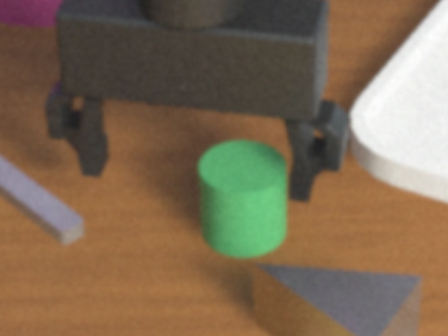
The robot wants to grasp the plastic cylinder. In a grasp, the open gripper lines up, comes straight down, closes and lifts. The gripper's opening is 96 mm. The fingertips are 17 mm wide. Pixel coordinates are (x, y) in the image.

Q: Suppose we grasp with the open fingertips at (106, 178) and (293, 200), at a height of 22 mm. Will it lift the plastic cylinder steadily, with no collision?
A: Yes
